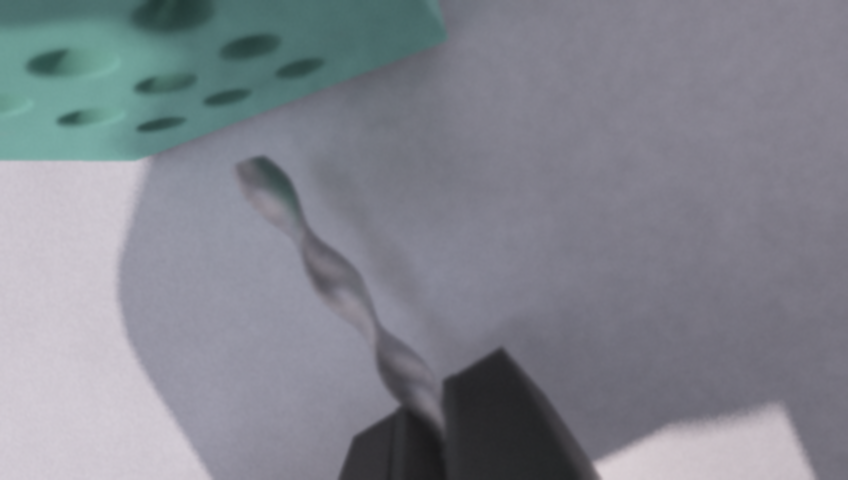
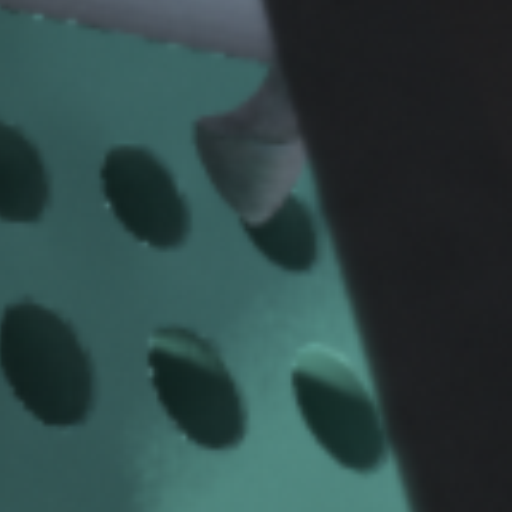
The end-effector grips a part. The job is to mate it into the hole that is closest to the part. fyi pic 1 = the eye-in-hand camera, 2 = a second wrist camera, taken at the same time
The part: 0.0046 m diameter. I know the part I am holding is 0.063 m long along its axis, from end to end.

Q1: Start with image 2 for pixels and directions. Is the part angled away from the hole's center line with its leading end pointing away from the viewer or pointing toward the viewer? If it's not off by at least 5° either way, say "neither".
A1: Away
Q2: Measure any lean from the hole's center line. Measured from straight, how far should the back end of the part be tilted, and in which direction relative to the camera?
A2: 17°, away from the camera
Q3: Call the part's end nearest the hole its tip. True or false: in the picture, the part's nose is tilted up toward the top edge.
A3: False
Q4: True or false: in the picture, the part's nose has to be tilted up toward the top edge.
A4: True
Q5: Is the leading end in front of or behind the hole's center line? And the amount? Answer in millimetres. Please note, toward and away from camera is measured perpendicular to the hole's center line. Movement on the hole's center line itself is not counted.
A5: In front, 1 mm
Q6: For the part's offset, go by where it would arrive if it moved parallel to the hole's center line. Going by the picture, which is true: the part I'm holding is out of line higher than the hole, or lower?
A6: lower
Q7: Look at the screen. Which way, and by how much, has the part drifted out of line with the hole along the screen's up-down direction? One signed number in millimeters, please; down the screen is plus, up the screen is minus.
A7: +1 mm
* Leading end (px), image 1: [249, 163]
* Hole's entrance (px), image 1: [229, 98]
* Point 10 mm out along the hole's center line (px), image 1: [261, 194]
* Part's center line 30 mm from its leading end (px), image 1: [429, 407]
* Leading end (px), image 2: [228, 173]
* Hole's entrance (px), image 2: [145, 194]
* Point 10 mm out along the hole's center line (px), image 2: [271, 119]
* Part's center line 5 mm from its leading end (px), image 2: [262, 128]
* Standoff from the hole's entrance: 7 mm
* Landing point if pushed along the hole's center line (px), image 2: [142, 222]
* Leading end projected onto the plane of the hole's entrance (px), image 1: [226, 94]
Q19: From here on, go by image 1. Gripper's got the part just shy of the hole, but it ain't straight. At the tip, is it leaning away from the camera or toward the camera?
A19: Away
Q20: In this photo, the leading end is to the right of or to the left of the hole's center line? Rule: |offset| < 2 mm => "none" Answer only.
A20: none
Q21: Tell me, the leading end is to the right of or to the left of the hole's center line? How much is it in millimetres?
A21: 0 mm
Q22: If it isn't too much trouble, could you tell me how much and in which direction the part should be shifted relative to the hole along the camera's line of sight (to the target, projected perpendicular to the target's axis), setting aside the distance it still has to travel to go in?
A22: 2 mm away from the camera
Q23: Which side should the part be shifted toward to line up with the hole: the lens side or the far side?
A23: the far side
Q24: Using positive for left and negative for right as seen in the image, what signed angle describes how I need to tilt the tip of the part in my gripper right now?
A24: -17°
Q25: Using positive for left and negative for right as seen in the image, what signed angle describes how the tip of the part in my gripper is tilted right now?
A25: 17°
